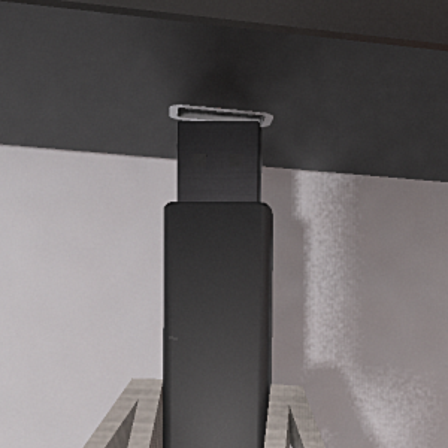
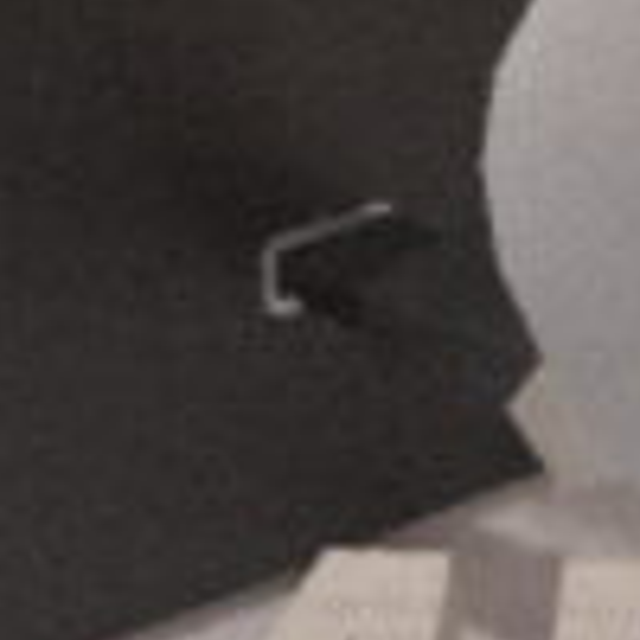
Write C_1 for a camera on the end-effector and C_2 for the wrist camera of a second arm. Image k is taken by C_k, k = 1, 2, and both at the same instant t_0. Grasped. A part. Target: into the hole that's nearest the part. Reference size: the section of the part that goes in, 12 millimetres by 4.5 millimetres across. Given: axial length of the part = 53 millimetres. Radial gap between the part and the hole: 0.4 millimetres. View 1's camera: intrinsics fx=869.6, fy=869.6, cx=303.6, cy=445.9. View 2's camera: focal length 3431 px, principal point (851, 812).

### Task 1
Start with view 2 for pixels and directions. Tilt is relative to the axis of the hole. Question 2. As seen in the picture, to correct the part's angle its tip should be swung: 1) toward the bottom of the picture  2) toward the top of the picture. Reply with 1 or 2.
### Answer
2
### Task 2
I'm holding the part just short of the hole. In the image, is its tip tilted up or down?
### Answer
Down
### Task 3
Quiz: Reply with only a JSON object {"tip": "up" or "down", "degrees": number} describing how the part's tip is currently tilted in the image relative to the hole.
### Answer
{"tip": "down", "degrees": 3}
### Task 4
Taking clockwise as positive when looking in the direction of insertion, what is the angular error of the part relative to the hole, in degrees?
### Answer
-12°
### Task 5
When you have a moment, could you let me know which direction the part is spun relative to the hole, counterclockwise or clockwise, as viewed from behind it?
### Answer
Counterclockwise
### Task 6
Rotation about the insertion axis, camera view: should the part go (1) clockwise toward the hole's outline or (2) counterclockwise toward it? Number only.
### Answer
1
